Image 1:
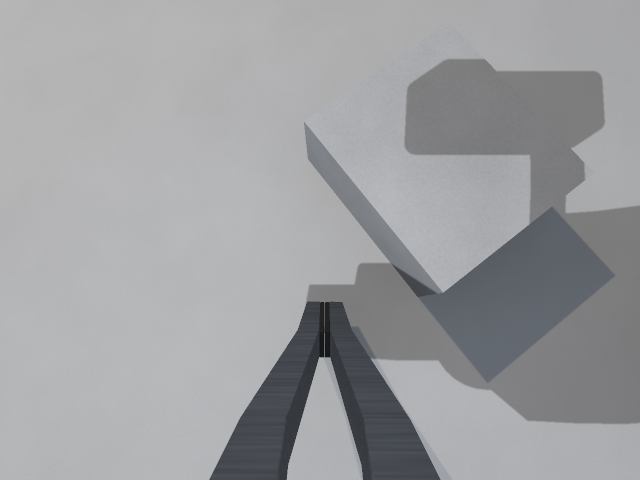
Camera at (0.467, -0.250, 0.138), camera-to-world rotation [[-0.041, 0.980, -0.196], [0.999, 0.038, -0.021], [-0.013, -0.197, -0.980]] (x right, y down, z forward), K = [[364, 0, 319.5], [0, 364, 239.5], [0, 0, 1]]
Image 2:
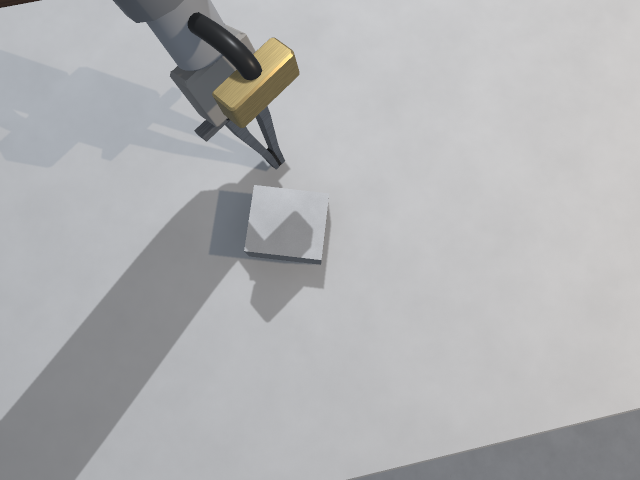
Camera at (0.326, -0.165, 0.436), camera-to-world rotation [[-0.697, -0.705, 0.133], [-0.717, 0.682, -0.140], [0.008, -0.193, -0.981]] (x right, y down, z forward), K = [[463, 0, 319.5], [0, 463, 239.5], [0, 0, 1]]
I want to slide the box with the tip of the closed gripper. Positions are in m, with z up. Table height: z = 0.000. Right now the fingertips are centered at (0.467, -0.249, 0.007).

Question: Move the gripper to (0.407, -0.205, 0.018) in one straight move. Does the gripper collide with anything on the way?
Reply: Yes.
